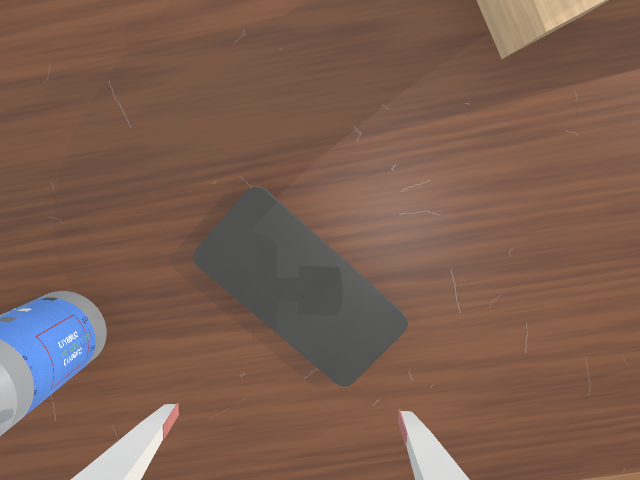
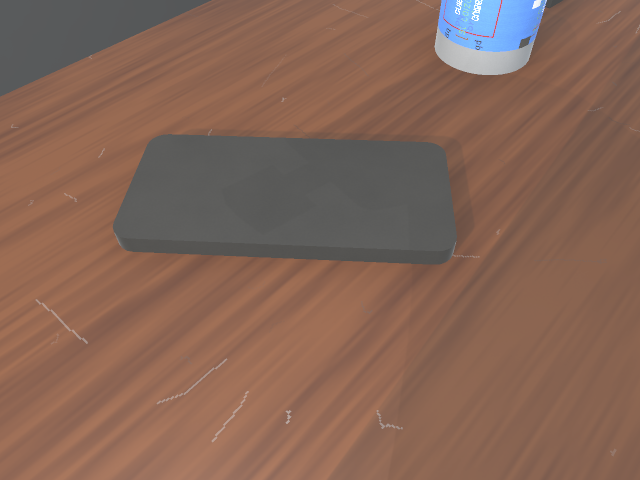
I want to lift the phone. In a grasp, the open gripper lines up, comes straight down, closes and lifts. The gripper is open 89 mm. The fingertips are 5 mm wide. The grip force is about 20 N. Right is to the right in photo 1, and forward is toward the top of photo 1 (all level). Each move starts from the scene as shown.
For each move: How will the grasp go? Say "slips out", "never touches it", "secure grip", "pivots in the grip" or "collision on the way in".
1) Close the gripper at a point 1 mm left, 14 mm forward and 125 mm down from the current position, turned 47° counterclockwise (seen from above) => secure grip
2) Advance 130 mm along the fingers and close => collision on the way in
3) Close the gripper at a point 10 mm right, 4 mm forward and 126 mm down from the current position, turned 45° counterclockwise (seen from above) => secure grip
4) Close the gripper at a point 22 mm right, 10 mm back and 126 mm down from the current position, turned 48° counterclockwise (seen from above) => secure grip
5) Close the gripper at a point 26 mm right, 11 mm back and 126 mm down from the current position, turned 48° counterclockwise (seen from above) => secure grip
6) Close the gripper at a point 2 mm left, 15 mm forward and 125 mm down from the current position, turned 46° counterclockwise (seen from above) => secure grip
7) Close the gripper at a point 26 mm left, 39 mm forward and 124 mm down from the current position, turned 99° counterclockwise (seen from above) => collision on the way in
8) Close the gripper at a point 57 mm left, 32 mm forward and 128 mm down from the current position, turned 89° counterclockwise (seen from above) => slips out
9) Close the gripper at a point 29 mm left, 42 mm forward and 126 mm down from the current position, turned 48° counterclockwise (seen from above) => secure grip
